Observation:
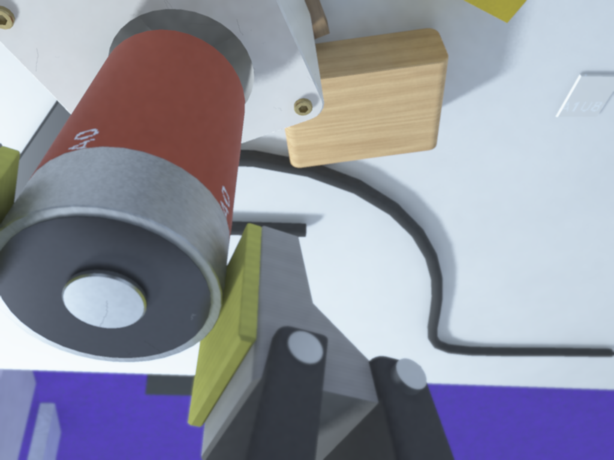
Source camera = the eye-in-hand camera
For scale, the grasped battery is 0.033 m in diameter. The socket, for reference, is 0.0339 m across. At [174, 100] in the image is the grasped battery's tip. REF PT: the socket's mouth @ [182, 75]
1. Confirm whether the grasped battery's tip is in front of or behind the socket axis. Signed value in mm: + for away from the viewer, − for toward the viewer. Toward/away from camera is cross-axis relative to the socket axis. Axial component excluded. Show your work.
Tip at [174, 100], socket at [182, 75]
Gap along the axis ≈ 7.4 mm
Pushed straight in, it lands at [176, 80]
Its miss has a component of 6.1 px away from the viewer
Scale that way ≈ 3.43 px/mm
Offset = 6.1 / 3.43 = 1.8 mm
=> 1.8
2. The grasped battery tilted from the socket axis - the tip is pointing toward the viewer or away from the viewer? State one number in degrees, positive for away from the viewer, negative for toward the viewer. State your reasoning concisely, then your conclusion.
Tip at [174, 100]
50 mm back along its center line: [124, 245]
If it were straight, that would be at [153, 284]
The difference has a component of 30.9 px toward the viewer
At about 3.28 px/mm, that's 30.9 / 3.28 = 9.4 mm
Its rear end leans asin(9.4 / 50) = 11° that way, so its tip points away from the viewer
=> 11
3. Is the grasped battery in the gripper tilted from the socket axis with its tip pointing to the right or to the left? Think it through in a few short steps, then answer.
Tip at [174, 100]
50 mm back along its center line: [124, 245]
If it were straight, that would be at [153, 284]
The difference has a component of 31.6 px to the left
At about 6.26 px/mm, that's 31.6 / 6.26 = 5.0 mm
Its rear end leans asin(5.0 / 50) = 6° that way, so its tip points to the right
=> right
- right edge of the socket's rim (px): [252, 88]
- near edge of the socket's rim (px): [190, 10]
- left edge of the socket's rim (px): [107, 62]
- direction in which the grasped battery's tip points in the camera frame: [-0.03, -0.65, 0.76]
